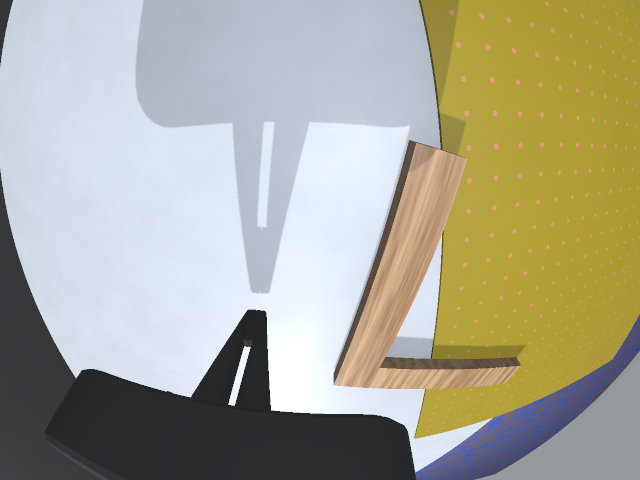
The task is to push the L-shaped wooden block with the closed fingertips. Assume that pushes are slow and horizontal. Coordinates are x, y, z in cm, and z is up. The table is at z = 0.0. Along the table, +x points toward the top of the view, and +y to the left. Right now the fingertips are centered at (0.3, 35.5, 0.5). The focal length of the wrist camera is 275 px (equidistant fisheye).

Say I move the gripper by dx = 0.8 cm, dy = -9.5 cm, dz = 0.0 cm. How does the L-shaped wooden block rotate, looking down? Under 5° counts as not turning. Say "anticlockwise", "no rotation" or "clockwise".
clockwise

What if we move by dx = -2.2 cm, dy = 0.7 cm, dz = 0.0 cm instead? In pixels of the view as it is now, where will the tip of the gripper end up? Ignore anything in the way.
(251, 338)

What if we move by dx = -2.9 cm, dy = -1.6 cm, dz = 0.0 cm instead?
(288, 347)
